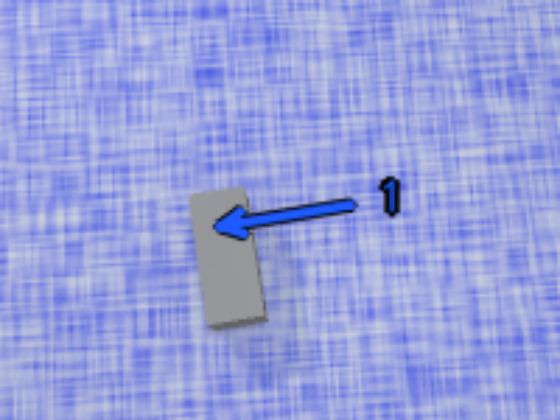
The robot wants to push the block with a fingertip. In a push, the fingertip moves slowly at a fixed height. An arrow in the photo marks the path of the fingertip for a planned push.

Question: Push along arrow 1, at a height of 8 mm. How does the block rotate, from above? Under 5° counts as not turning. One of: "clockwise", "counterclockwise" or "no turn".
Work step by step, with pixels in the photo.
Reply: The push goes from (351, 204) to (220, 226).
In the photo, it goes mostly left.
The center of mass is at (229, 259).
The push's line passes above the center of mass.
Pushing left, above the center of mass, turns it counterclockwise.
Answer: counterclockwise
